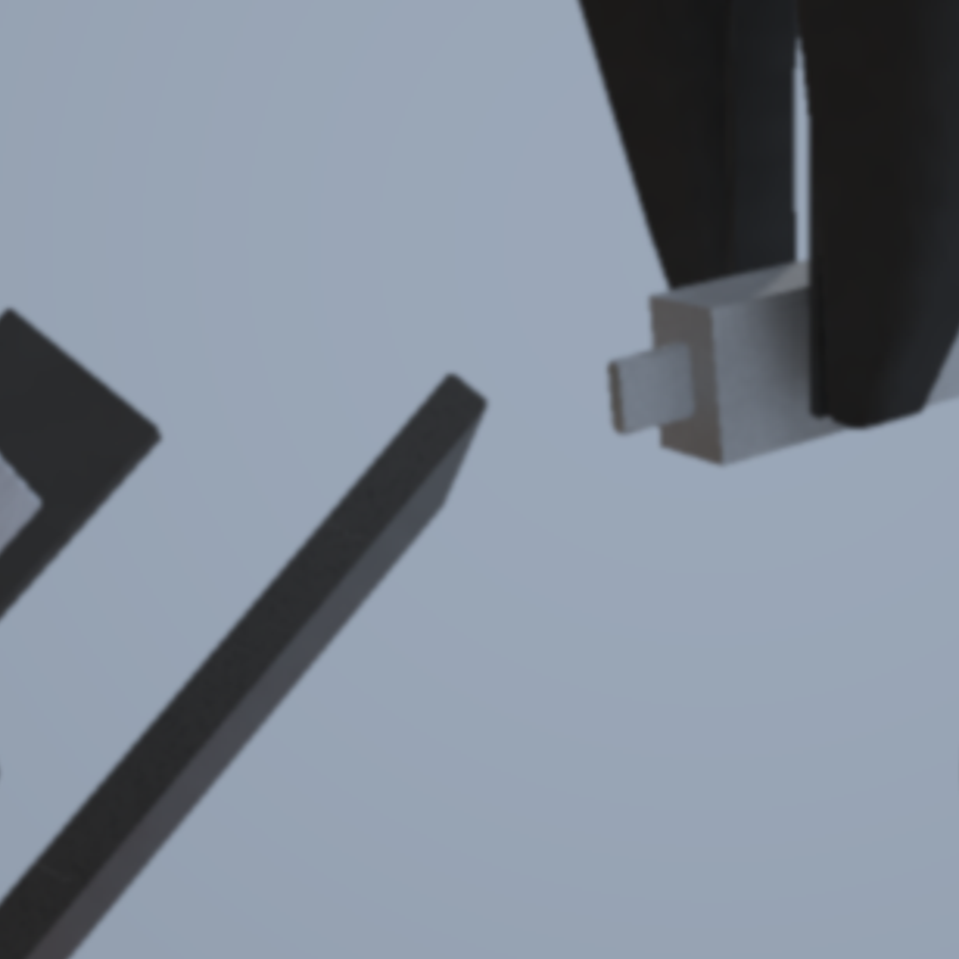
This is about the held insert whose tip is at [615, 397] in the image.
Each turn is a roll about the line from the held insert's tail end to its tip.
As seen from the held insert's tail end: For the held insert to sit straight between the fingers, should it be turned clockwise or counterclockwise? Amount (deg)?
counterclockwise, 5°
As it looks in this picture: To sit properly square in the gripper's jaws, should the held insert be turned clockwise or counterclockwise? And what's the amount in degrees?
clockwise, 5°
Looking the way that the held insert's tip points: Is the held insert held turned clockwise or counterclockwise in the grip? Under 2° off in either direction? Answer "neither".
clockwise
